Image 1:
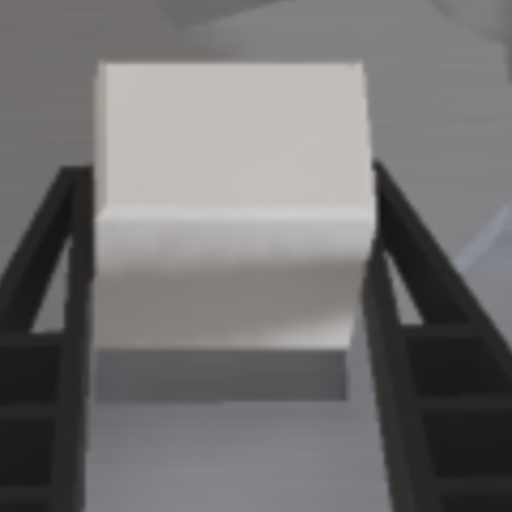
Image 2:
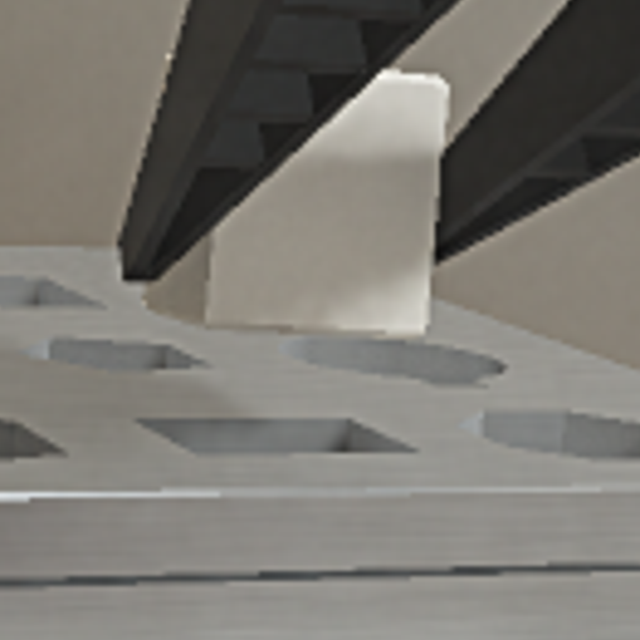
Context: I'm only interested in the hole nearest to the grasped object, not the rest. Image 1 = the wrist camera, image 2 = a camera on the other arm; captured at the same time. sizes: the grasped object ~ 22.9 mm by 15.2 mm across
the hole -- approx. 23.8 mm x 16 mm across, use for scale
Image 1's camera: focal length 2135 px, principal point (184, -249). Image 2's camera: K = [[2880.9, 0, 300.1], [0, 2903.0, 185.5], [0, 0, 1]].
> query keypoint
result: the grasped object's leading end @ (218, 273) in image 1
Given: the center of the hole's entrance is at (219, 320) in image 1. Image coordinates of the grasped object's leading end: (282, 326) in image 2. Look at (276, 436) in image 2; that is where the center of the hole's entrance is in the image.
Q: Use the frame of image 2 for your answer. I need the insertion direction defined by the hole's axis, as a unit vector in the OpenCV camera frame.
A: [-0.09, 0.99, 0.10]

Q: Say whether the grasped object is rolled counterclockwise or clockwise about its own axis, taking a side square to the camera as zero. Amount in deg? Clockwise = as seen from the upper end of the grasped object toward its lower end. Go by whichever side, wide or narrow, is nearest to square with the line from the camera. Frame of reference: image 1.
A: 8 deg counterclockwise

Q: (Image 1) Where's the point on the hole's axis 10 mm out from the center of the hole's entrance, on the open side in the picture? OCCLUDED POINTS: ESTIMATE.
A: (222, 277)

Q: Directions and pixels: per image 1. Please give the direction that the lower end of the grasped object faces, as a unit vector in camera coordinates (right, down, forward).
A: [-0.04, 0.65, 0.76]

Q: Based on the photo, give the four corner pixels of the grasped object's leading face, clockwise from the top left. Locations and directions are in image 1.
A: (103, 208), (328, 208), (337, 342), (102, 342)

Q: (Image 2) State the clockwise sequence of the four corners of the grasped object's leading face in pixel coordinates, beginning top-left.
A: (152, 312), (349, 323), (412, 340), (208, 329)

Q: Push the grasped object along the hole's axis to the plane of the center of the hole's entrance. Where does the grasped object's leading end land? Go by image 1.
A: (216, 319)

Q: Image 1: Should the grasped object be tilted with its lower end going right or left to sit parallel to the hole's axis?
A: Right

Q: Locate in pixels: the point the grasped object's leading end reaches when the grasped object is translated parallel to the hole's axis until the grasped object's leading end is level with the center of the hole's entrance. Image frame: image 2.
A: (272, 435)

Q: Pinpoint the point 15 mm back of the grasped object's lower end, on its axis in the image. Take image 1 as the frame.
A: (227, 193)

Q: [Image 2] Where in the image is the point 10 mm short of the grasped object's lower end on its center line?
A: (291, 221)

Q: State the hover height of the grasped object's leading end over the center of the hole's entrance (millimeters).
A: 10.6

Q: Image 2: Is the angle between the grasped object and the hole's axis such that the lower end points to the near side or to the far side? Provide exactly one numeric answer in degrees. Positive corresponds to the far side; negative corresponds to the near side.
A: -4

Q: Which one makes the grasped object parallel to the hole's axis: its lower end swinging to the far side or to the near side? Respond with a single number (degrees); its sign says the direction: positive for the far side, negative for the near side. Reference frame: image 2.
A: 4
